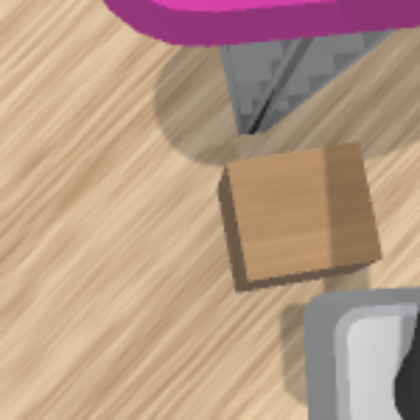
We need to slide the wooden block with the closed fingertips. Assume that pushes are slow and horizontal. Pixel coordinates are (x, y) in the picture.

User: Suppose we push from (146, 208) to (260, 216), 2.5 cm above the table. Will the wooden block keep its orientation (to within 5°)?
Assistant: Yes.

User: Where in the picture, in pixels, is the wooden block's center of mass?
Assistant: (294, 221)
